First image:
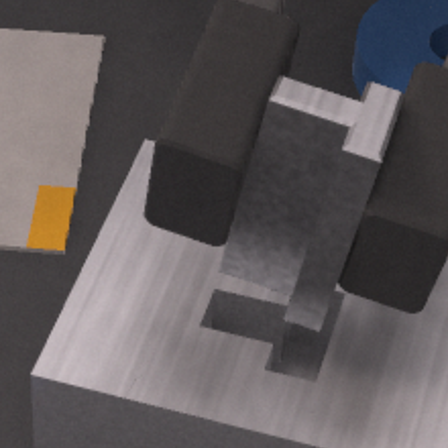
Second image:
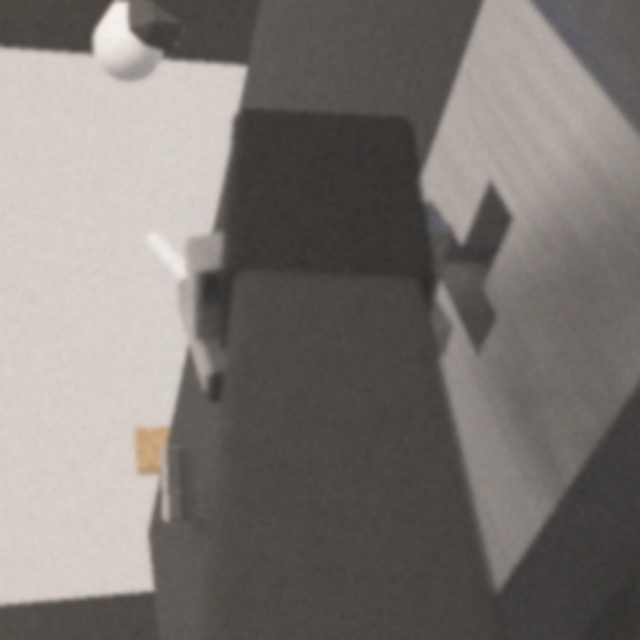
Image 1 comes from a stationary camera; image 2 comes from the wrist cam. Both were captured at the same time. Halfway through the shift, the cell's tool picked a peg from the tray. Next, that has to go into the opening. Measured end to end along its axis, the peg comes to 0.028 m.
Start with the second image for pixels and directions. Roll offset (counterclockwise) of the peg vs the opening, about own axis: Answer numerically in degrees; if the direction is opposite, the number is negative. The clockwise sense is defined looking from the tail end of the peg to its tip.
0
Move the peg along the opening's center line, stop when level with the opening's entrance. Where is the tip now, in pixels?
x=481, y=266
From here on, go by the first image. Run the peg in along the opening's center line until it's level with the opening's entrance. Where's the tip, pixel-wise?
x=272, y=313
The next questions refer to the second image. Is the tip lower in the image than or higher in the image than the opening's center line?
lower
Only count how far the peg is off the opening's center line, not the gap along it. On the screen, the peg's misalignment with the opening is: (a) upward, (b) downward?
(b) downward
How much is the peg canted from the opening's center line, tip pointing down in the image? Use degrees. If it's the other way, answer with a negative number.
-9
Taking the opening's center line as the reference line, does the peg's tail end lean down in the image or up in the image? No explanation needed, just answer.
down
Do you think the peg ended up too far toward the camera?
Yes
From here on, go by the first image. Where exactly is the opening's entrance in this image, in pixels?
x=268, y=321
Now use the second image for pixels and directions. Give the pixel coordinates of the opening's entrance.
x=476, y=255
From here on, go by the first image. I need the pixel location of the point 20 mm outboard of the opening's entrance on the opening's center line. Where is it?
x=281, y=209
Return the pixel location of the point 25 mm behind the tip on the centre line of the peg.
x=326, y=127
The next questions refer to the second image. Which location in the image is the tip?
x=433, y=265
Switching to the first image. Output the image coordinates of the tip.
x=276, y=280
